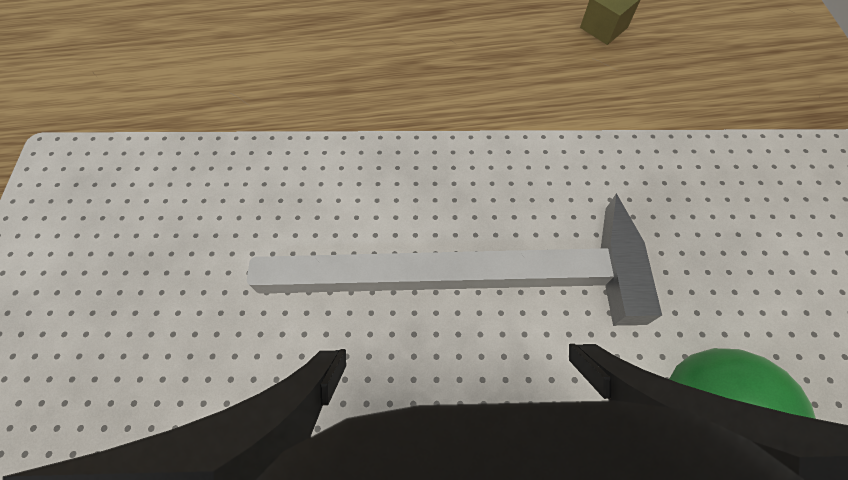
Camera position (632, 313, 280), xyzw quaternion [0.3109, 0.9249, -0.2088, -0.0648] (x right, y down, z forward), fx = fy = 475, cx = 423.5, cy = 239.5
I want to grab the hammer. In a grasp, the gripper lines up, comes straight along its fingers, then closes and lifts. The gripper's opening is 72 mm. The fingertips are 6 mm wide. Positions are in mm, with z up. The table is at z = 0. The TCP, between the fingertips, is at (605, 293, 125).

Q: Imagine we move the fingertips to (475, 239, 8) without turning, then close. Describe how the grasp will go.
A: A finger hits the hammer on the way in.

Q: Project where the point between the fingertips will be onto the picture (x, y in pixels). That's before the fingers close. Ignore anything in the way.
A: (550, 203)
